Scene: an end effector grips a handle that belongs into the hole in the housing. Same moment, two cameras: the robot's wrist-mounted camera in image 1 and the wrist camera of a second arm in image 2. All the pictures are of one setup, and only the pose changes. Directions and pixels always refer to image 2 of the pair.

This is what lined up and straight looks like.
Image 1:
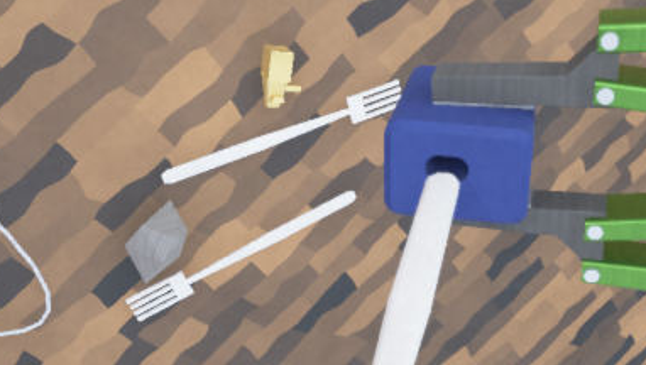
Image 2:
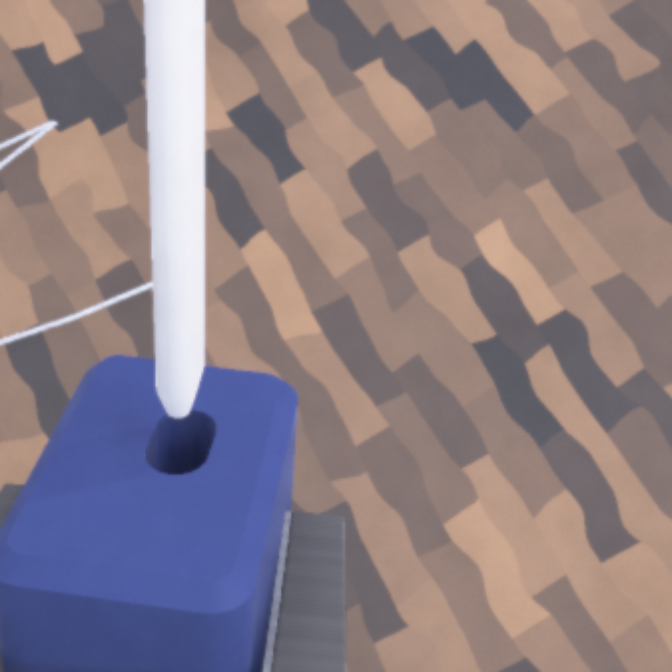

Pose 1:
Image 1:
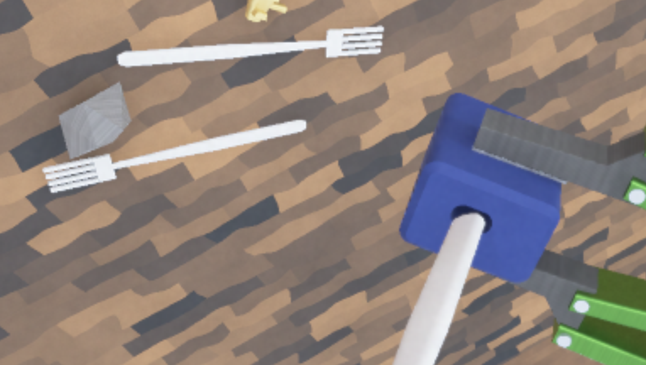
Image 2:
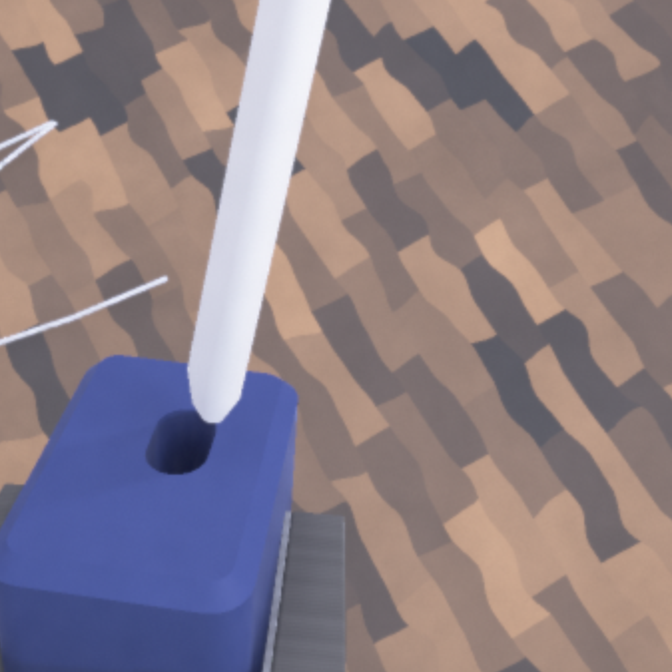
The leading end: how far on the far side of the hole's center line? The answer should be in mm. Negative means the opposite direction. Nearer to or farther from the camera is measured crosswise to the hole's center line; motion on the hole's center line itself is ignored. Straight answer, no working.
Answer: +0.2

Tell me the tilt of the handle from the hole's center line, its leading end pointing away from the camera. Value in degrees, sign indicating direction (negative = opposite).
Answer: -3

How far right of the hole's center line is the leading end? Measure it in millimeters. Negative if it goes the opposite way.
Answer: +3.1
